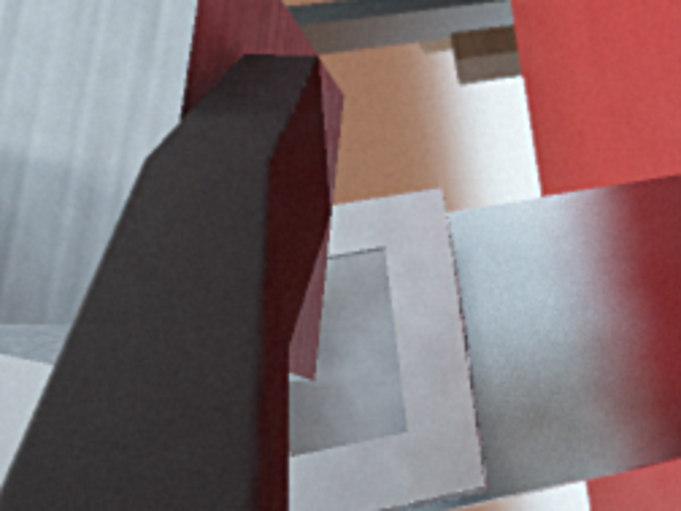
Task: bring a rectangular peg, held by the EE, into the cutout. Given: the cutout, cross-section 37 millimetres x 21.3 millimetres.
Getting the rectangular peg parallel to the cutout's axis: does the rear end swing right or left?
Right
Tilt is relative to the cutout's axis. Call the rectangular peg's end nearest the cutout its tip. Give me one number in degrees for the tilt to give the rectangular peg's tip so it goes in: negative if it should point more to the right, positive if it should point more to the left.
+2.8°
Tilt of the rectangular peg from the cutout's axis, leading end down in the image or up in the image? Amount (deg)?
Up, 3.0°
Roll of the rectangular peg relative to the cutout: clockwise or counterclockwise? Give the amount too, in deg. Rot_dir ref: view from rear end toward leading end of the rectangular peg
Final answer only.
Clockwise, 11.7°
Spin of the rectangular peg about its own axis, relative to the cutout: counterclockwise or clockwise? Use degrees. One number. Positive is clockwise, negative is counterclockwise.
11.7
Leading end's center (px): (245, 231)
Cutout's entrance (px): (339, 347)
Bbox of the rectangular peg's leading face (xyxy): [136, 91, 344, 382]
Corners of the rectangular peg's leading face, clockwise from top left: (180, 91), (344, 95), (314, 381), (136, 382)
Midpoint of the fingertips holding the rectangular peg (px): (137, 135)
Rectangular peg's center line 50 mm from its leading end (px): (58, 99)
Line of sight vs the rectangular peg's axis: 20.4°
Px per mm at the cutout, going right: 5.4
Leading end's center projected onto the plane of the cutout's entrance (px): (352, 349)
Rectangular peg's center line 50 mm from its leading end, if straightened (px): (98, 70)
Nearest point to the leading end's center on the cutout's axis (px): (223, 228)
